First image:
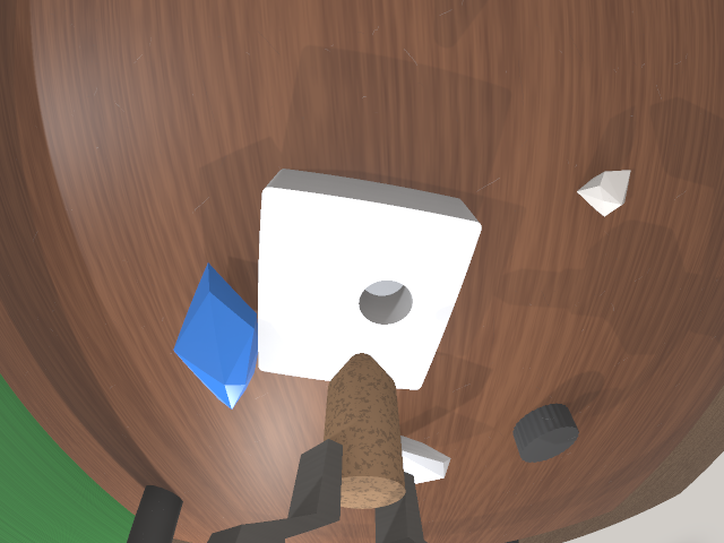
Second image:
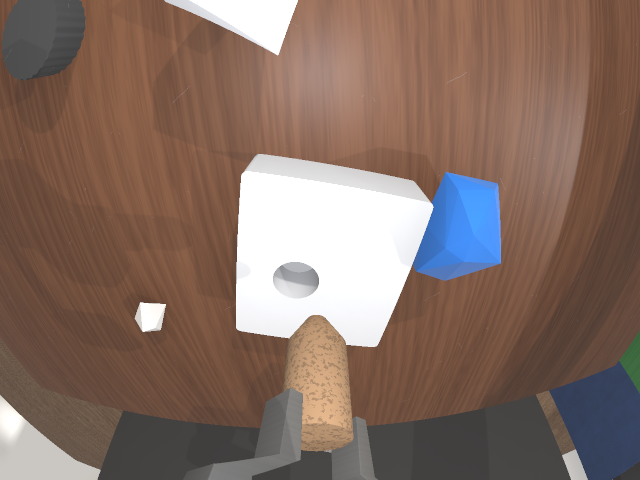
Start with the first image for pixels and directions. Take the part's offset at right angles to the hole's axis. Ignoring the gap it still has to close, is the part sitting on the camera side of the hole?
No
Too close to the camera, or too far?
Too far.
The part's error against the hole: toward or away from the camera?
Away
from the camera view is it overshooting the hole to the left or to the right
to the left
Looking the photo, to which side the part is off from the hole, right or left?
Left
